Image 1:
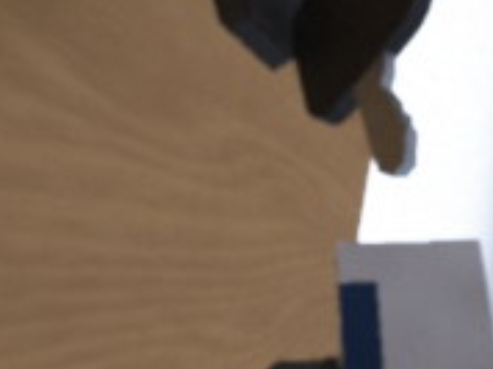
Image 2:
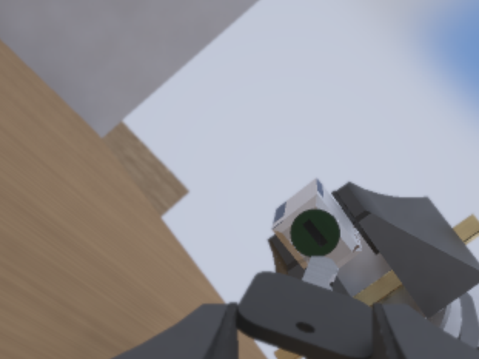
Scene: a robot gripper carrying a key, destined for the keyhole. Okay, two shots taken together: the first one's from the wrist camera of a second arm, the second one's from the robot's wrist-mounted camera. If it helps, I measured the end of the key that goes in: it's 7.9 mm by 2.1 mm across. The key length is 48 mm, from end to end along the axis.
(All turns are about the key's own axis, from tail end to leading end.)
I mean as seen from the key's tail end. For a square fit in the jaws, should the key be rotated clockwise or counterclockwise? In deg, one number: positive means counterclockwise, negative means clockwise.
17
